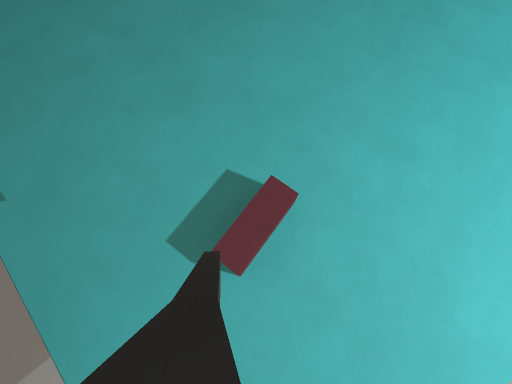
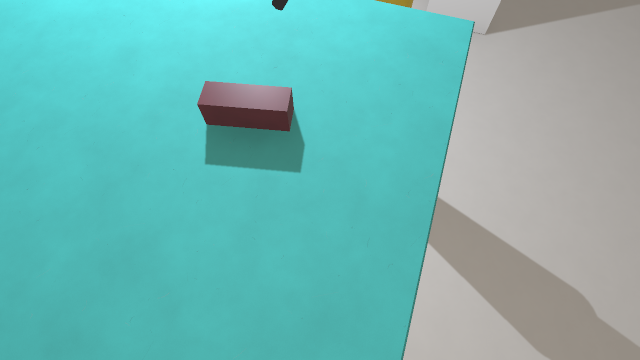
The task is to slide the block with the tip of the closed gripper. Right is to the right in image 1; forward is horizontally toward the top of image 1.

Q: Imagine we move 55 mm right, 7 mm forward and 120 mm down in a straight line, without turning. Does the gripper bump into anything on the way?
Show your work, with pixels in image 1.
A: Path of the gripper's tip: (213, 255) to (289, 259)
Height above the table: 137 mm to 17 mm
Nothing is in the way.
Answer: No.
